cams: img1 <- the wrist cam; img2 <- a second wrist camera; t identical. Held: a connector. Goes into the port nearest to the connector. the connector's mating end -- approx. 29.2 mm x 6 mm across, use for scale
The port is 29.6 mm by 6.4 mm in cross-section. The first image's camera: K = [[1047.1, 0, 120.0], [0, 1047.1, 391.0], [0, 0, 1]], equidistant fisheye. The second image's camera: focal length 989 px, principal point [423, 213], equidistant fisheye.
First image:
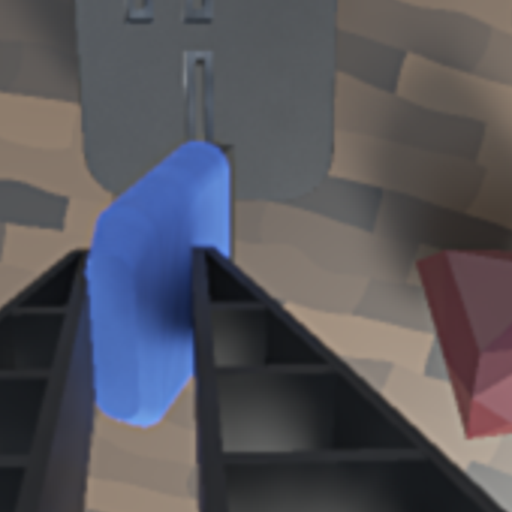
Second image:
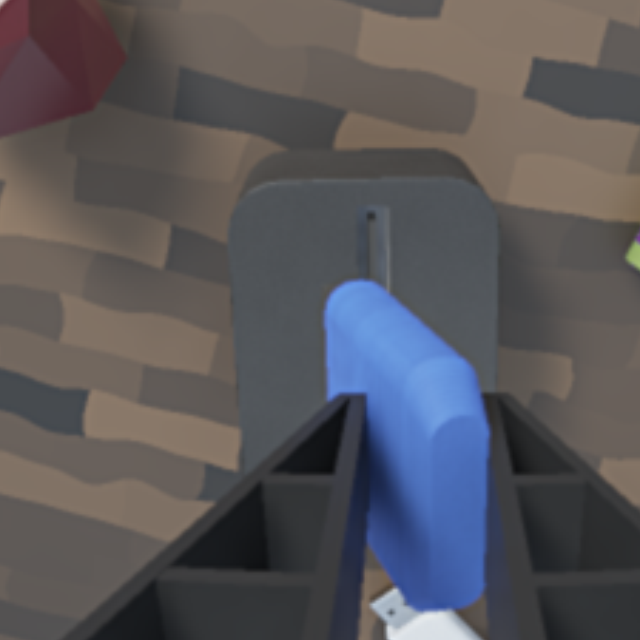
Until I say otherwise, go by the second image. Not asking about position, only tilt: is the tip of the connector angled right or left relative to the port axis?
Left
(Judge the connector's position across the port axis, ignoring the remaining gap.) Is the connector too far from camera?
No
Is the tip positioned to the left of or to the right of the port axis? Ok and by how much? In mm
6.8 mm left
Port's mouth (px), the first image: [199, 115]
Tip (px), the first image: [218, 223]
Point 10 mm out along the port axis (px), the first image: [196, 127]
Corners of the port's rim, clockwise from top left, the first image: [183, 51], [212, 51], [214, 177], [186, 177]
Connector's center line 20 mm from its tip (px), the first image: [177, 268]
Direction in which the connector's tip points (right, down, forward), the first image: [0.39, -0.48, 0.78]
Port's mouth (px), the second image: [373, 274]
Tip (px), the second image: [343, 374]
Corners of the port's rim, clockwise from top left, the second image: [356, 206], [387, 205], [389, 339], [359, 340]
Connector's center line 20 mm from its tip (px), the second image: [386, 428]
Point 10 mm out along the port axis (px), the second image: [375, 289]
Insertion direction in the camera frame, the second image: [-0.09, -0.24, 0.97]
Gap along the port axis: 60.8 mm
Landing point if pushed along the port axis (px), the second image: [339, 260]
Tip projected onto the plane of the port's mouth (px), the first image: [231, 129]
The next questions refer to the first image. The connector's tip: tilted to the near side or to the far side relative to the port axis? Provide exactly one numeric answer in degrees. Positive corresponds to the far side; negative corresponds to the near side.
-4
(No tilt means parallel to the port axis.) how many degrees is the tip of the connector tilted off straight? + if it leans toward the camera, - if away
+4°
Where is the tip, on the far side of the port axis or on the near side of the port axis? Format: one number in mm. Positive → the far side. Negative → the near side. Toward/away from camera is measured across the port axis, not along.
1.9
